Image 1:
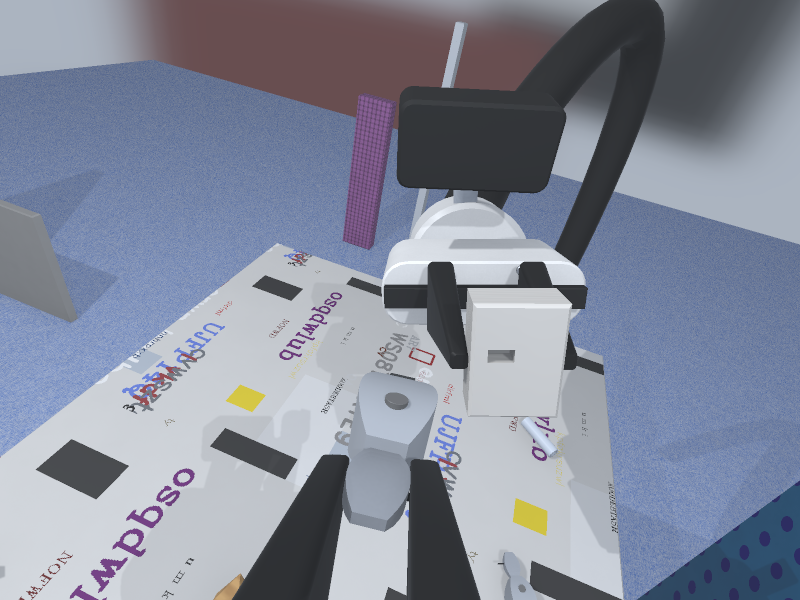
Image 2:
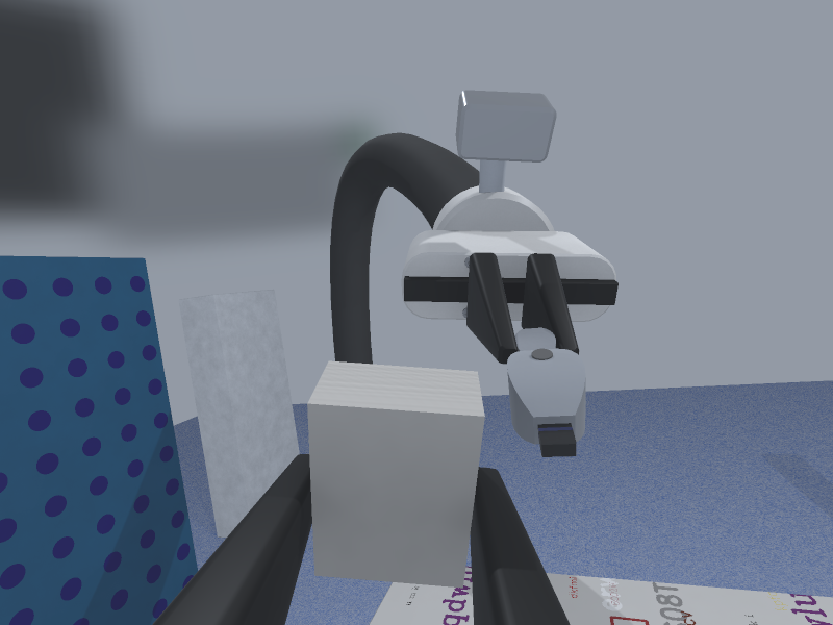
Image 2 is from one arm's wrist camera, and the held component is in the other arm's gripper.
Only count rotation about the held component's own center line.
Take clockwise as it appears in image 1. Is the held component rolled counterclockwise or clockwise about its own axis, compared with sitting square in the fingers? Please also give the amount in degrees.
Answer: 9° clockwise

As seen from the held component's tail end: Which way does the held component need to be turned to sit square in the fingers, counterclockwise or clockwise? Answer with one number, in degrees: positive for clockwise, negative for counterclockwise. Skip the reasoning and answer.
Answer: -9

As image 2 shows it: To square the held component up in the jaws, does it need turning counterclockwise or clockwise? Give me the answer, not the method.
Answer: Clockwise

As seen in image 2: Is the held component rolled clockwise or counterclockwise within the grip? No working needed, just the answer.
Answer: Counterclockwise
